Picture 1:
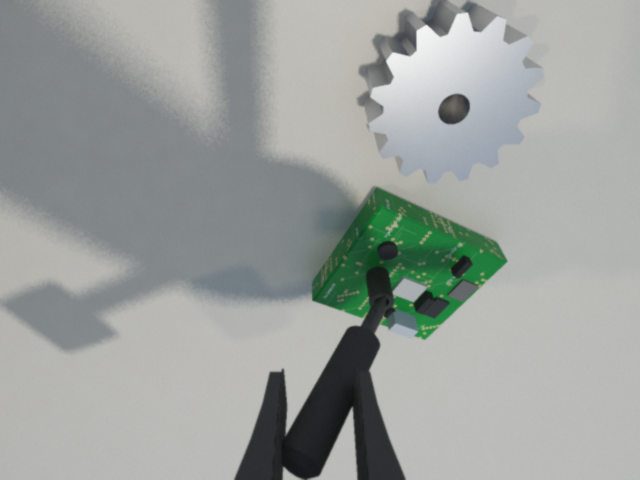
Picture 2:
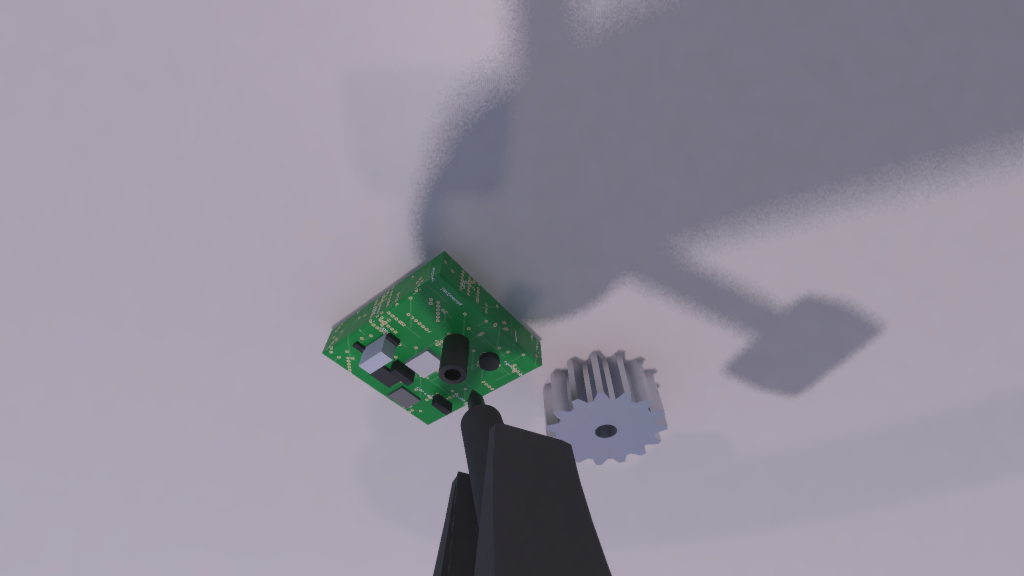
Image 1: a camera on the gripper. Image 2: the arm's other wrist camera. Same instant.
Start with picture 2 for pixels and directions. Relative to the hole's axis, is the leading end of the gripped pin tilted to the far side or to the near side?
Far side
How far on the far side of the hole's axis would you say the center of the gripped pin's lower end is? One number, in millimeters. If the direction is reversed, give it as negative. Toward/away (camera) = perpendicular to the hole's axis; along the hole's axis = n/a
2.3
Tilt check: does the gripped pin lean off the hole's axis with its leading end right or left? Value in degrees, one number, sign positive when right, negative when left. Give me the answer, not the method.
-7.9
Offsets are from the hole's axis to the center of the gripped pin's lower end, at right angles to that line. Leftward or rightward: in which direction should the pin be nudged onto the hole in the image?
Leftward
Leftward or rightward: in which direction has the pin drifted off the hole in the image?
Rightward
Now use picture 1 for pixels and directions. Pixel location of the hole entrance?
[381, 302]
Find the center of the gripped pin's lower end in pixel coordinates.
[385, 295]
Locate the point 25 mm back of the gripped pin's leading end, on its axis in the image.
[357, 350]
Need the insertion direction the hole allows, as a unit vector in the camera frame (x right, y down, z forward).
[0.00, -0.62, 0.79]
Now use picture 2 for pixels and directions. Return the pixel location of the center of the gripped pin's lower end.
[472, 390]
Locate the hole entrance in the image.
[452, 374]
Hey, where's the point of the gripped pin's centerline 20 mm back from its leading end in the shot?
[481, 422]
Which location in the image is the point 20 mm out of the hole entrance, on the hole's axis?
[445, 428]
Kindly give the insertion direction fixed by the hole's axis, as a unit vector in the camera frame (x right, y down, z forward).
[0.00, -0.62, 0.79]
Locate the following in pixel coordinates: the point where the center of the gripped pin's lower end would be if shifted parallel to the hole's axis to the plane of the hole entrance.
[473, 381]
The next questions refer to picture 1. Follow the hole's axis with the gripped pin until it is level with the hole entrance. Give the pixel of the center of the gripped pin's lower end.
[384, 288]
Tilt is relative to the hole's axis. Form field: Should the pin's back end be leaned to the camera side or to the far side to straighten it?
The back end should be leaned 6.1° to the far side.
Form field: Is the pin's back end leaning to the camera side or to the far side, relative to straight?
The back end leans 6.1° to the camera side.
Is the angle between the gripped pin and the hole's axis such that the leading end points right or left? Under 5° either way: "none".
Right
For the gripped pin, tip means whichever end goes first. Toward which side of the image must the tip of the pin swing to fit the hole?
Left
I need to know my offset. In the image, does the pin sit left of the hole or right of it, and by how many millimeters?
Right of it, 1.7 mm
